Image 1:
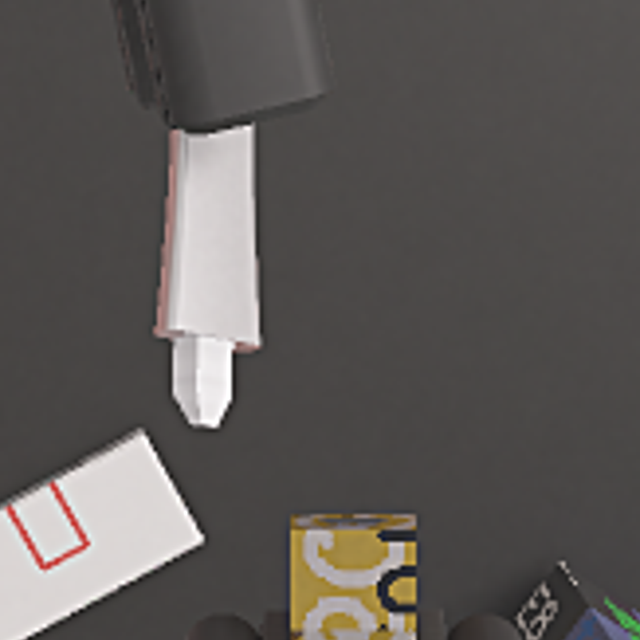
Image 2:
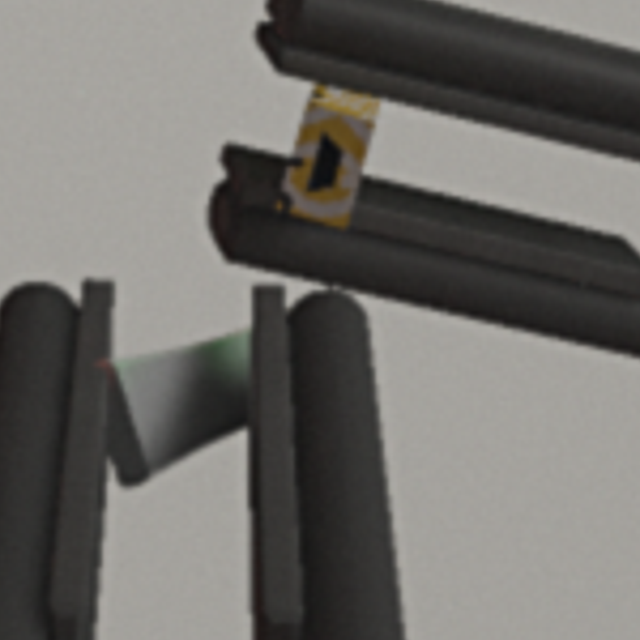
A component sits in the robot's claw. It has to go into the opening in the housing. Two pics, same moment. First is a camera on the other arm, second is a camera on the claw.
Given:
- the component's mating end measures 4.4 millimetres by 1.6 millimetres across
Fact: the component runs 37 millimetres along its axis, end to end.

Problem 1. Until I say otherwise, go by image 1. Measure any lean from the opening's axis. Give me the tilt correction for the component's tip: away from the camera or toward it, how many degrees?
Away from the camera, 21.4°
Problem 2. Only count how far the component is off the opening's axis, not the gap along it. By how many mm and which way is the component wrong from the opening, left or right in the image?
9.8 mm left
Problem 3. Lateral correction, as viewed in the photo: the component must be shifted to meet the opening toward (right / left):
Right
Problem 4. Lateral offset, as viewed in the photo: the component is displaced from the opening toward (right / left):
Left
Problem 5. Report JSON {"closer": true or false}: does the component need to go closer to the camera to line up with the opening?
{"closer": false}
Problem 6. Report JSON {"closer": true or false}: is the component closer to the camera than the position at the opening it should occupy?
{"closer": true}
